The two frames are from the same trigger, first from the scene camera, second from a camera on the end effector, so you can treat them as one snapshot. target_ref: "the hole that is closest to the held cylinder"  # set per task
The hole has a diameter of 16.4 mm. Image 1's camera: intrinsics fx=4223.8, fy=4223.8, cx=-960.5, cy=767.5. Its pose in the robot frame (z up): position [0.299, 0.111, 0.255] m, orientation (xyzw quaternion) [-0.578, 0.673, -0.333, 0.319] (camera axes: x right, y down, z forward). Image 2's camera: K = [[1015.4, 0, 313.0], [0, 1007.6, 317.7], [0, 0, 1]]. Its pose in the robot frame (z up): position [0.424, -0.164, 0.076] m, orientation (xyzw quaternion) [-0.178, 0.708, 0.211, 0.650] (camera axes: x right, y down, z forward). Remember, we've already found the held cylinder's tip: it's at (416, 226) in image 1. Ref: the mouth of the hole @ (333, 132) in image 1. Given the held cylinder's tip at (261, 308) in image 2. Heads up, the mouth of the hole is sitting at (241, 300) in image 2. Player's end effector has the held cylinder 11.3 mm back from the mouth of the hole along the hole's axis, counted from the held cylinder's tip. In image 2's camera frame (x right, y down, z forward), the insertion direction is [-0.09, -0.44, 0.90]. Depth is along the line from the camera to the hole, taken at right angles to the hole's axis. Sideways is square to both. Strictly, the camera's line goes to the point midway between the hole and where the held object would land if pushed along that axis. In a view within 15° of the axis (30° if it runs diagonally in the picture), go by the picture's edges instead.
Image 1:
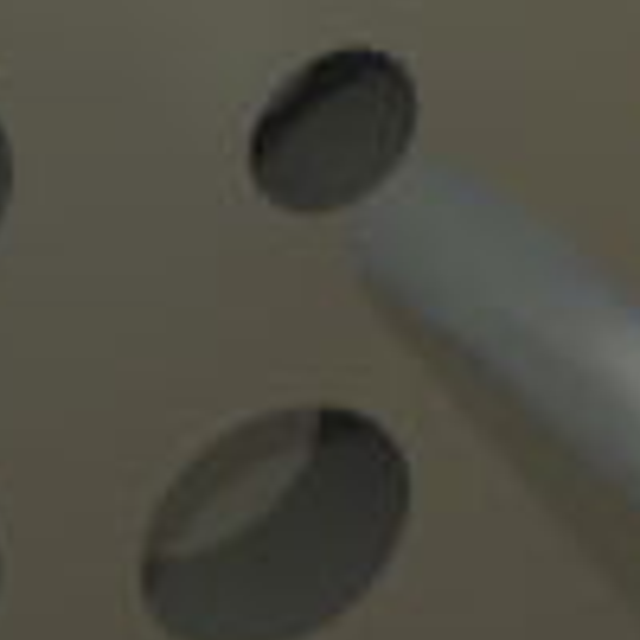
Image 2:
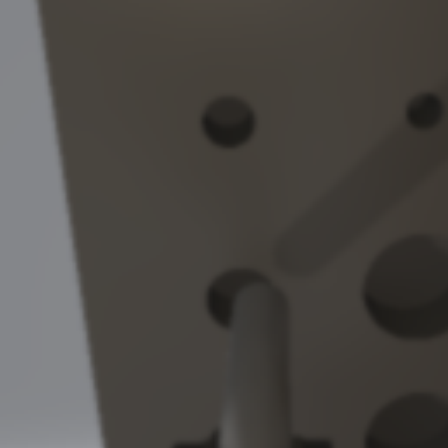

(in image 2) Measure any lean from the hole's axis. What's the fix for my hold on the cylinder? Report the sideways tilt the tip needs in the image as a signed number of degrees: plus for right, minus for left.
-3°
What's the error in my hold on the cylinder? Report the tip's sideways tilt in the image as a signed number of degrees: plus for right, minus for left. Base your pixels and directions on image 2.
3°
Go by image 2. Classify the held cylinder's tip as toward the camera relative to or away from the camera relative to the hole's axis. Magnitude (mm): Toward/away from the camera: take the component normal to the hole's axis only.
3 mm toward
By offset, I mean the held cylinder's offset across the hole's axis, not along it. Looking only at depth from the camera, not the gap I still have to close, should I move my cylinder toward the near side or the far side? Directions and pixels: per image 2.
Toward the far side.
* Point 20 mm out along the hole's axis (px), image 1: (443, 231)
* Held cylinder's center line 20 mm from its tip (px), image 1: (534, 318)
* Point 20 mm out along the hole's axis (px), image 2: (243, 338)
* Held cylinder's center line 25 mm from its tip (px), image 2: (259, 361)
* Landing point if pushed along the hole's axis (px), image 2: (259, 287)
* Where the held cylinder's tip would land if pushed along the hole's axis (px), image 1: (356, 170)
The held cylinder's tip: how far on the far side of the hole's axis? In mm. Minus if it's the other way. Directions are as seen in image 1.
5
